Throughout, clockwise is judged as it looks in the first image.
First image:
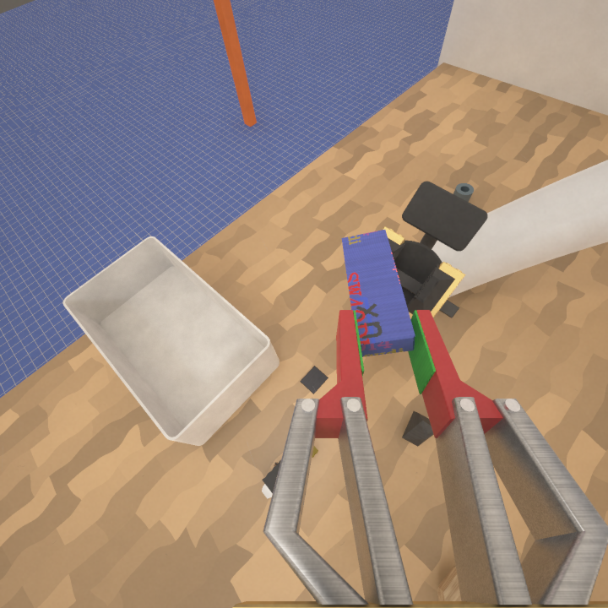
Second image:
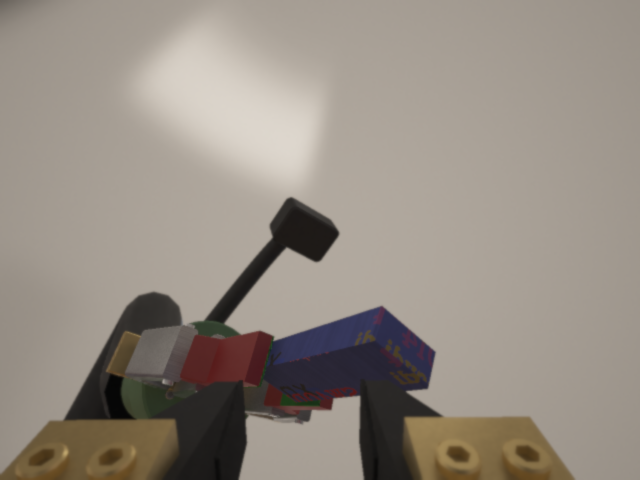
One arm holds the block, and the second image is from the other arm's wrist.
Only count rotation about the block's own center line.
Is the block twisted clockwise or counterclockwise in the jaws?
Counterclockwise

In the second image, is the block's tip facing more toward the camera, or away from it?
Toward
